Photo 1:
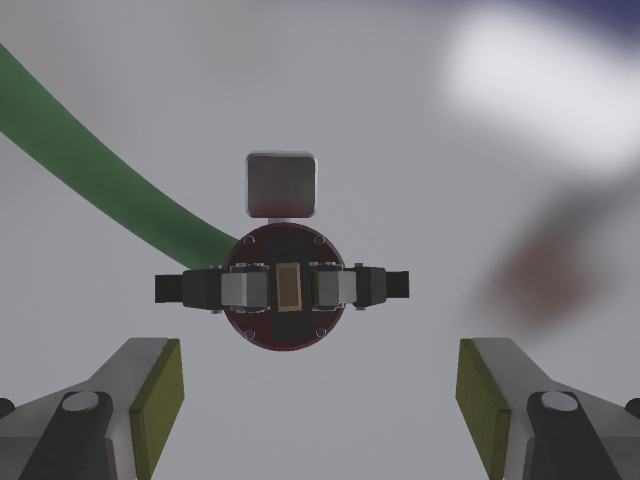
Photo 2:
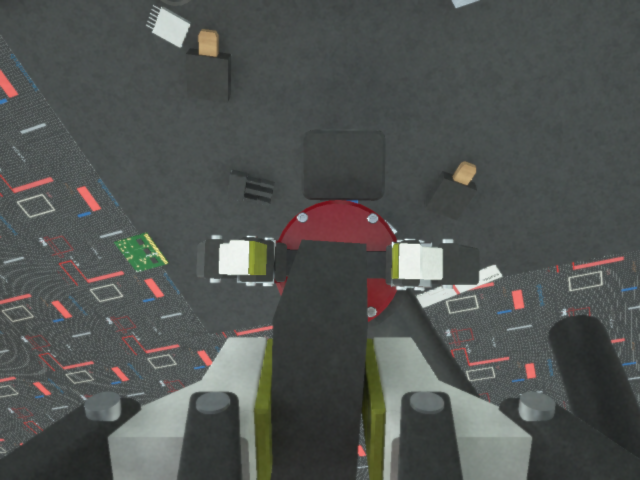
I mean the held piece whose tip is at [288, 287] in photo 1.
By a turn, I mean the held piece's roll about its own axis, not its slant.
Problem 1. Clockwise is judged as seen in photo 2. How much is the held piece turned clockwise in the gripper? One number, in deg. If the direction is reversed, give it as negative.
2.4
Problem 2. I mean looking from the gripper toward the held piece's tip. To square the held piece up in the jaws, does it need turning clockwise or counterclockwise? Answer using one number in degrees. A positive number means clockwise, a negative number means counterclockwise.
-2.4
